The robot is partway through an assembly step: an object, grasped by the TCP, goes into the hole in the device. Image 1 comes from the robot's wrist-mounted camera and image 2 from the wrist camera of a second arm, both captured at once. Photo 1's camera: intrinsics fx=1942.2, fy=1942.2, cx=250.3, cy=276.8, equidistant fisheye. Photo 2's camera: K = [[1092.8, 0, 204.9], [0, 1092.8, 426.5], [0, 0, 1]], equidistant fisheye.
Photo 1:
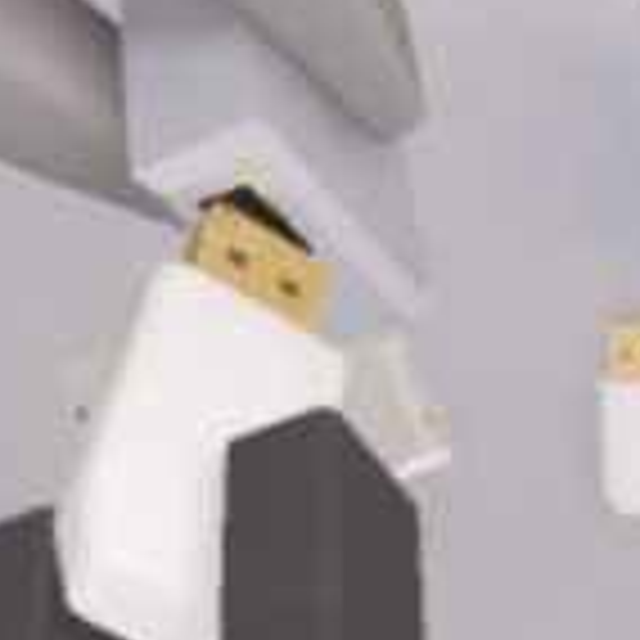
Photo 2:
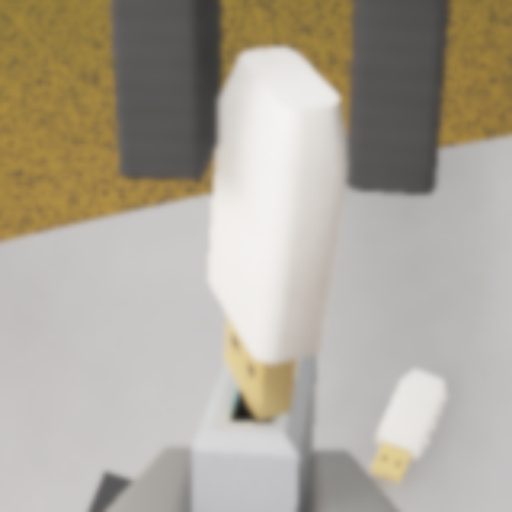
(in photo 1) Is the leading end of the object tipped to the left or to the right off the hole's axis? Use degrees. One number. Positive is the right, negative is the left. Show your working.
Leading end at [261, 248]
30 mm back along its center line: [195, 489]
If it were straight, that would be at [295, 546]
The difference has a component of 90.9 px to the left
At about 12.82 px/mm, that's 90.9 / 12.82 = 7.1 mm
Its back end leans asin(7.1 / 30) = 14° that way, so its leading end points to the right
So: +14

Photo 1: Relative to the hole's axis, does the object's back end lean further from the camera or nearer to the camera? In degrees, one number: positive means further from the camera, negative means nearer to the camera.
-15

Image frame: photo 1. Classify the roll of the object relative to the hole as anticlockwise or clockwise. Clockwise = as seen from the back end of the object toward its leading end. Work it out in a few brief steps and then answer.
Across its leading end, its midline runs from [203, 214] to [318, 281]
Matched to the hole, that would run from [227, 197] to [293, 297]
So it's rolled about 29° anticlockwise
So: Anticlockwise

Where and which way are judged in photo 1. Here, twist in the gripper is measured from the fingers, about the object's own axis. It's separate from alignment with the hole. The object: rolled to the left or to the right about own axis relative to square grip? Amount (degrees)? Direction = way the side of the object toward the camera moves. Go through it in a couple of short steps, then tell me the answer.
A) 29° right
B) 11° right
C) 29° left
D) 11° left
Across its leading end, its midline runs from [203, 214] to [318, 281]
Square in the fingers, that would run from [226, 197] to [294, 296]
So it's rolled about 29° to the left
So: C
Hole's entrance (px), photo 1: [258, 228]
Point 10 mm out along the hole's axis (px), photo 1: [268, 319]
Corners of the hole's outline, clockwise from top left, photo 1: [195, 202], [247, 179], [318, 252], [267, 273]
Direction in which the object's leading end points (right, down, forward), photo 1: [0.17, -0.63, 0.76]
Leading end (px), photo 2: [256, 386]
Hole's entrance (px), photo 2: [256, 402]
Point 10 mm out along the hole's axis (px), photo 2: [257, 328]
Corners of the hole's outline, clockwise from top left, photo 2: [241, 381], [281, 383], [271, 424], [228, 422]
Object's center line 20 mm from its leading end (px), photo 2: [269, 260]
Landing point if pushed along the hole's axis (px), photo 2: [256, 401]
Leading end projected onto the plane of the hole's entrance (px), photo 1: [258, 228]
